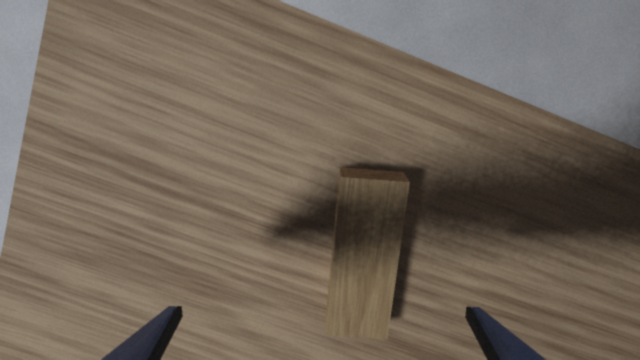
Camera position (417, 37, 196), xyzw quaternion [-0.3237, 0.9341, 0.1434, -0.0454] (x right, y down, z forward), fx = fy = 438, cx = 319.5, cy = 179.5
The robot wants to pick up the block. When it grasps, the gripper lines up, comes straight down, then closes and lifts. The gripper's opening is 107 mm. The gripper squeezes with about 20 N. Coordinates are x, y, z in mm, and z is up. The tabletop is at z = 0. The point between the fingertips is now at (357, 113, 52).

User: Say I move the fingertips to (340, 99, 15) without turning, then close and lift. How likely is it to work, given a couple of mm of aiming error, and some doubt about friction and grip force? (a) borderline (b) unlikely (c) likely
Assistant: a

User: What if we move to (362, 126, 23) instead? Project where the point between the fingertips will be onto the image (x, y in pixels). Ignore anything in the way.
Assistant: (296, 286)

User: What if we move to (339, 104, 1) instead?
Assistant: (363, 258)

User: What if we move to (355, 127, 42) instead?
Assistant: (306, 321)

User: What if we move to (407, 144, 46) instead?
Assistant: (171, 286)
